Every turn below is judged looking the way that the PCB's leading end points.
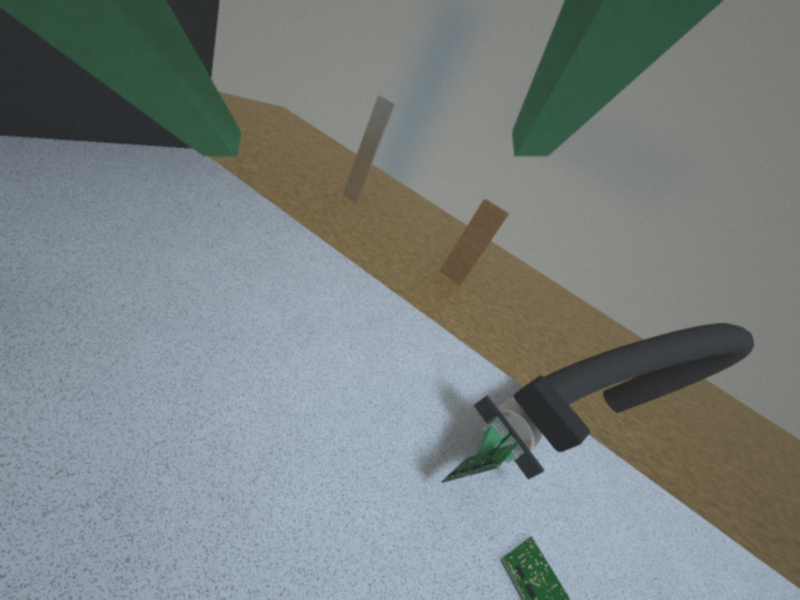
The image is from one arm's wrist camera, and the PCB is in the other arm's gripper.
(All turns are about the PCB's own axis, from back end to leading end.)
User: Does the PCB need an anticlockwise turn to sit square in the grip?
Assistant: No
